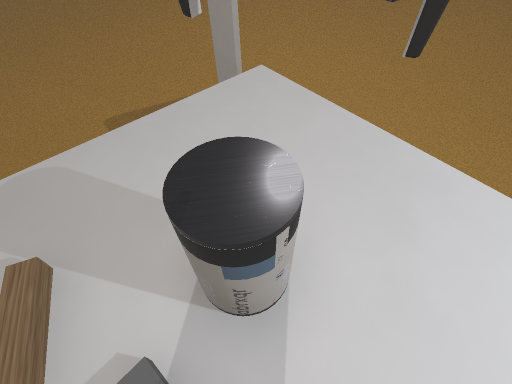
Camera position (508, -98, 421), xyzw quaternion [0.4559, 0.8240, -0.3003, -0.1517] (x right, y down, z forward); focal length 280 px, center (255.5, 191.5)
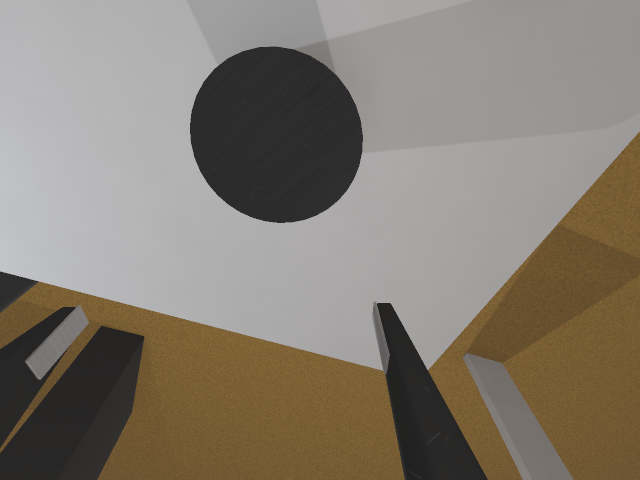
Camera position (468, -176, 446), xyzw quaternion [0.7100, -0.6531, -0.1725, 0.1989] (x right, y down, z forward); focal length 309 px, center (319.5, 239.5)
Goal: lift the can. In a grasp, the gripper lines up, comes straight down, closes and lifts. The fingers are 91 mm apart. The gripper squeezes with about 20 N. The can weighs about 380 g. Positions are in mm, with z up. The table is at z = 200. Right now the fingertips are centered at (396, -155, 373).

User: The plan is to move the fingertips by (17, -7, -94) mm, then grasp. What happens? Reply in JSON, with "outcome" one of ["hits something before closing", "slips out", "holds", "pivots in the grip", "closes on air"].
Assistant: {"outcome": "holds"}

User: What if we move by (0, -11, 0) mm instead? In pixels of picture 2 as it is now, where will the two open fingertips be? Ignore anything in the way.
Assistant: (122, 316) and (407, 312)

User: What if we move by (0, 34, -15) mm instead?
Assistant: (12, 278) and (271, 274)

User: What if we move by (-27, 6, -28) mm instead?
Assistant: (131, 313) and (339, 310)

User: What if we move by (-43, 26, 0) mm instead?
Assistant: (47, 393) and (286, 389)
